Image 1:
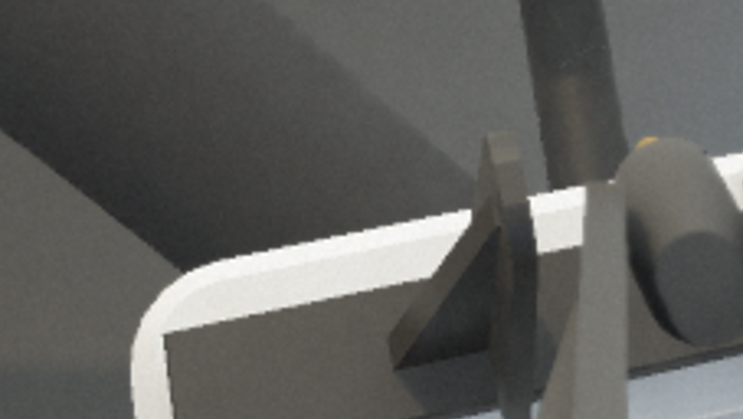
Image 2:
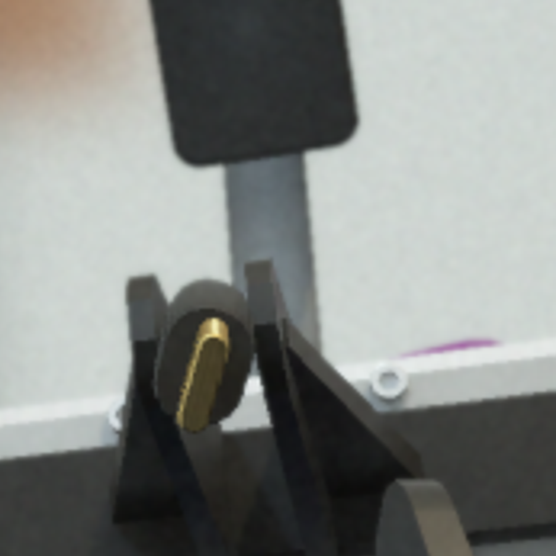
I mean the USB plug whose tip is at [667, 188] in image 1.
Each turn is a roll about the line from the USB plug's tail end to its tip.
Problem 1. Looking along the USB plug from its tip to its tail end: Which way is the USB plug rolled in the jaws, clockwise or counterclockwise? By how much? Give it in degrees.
24 degrees clockwise
